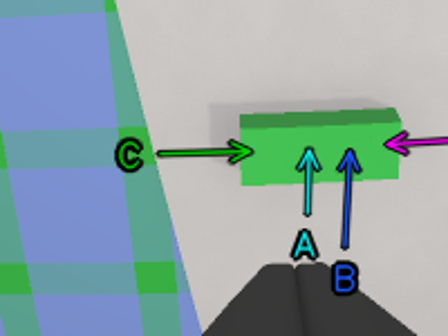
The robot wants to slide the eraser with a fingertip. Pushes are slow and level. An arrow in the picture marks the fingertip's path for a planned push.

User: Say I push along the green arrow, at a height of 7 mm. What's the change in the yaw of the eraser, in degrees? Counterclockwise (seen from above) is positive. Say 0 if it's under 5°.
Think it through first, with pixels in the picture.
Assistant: The push goes from [159, 153] to [249, 151].
In the picture, it goes mostly right.
The center of mass is at [319, 147].
The push's line passes through the center of mass.
Pushing right, through the center of mass, slides it with almost no turn.
Answer: 0
